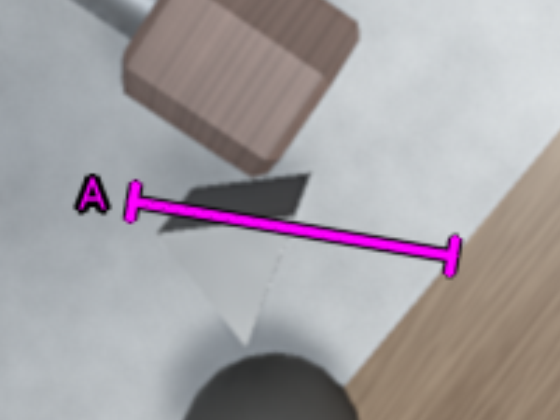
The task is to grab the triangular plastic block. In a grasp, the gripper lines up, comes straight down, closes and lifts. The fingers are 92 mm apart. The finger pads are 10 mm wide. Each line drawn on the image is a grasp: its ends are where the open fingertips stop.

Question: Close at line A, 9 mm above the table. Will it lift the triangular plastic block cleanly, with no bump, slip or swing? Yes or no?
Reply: Yes
